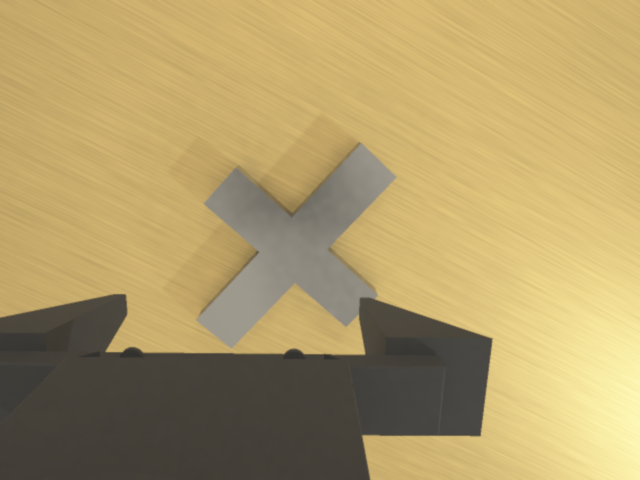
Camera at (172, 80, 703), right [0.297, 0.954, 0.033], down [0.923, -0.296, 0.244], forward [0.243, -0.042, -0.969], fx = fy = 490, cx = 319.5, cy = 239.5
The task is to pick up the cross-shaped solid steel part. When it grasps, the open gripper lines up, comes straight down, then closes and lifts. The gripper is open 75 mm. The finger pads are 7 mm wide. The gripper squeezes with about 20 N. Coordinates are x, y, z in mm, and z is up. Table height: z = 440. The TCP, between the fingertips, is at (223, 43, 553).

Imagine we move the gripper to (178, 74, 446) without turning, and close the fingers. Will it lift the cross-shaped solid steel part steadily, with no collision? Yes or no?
No
